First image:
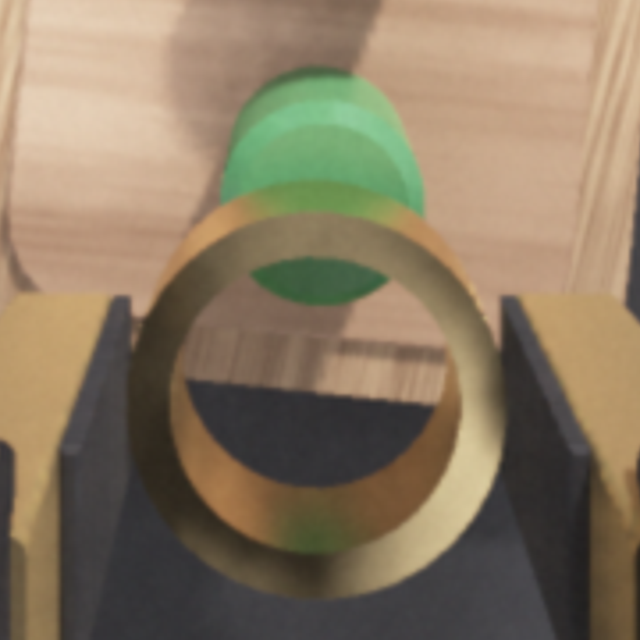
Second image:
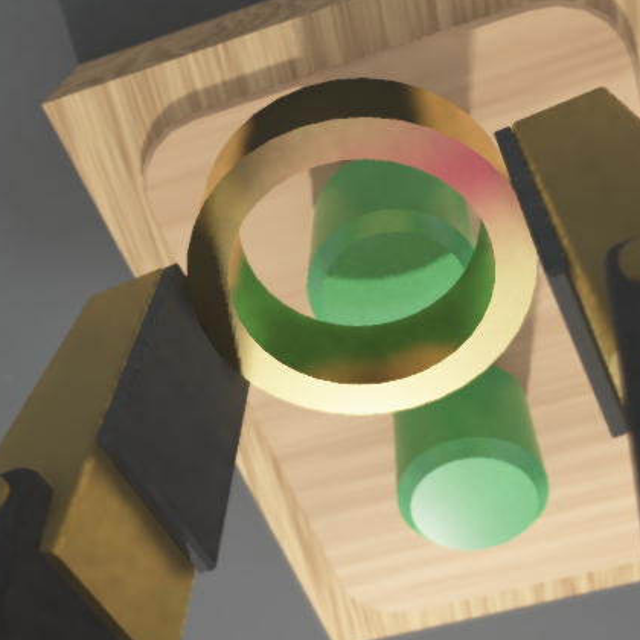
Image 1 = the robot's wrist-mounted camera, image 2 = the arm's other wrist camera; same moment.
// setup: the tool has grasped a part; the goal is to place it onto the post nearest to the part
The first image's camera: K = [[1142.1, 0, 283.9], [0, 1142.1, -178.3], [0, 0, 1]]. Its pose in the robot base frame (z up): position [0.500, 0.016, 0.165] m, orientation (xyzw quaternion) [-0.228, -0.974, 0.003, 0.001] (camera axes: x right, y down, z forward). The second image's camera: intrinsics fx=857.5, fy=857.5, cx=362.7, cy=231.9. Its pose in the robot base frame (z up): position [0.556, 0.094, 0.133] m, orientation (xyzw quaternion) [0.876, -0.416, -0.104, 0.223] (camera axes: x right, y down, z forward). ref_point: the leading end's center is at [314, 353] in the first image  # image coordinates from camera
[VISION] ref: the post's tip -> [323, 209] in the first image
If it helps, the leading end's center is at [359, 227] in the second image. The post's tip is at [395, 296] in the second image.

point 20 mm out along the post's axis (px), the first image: [330, 283]
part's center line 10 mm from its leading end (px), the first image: [315, 399]
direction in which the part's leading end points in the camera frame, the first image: [0.01, 0.03, 1.00]
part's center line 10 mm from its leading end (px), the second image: [362, 275]
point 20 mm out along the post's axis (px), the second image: [402, 400]
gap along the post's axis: 5.0 mm
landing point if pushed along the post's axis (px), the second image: [359, 207]
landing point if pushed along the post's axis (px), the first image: [313, 332]
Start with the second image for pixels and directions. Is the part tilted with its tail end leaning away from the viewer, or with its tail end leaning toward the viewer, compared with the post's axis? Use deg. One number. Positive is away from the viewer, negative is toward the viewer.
1
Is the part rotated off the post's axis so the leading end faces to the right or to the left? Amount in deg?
1° left
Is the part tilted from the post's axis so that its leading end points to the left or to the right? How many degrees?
1° left
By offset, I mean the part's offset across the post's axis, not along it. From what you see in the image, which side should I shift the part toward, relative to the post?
The right
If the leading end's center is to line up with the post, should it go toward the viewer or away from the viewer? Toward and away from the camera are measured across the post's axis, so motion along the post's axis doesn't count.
away
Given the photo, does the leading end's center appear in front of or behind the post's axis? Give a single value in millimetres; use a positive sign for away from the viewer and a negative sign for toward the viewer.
-12.6
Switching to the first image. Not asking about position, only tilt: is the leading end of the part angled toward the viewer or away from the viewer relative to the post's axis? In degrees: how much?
2° away
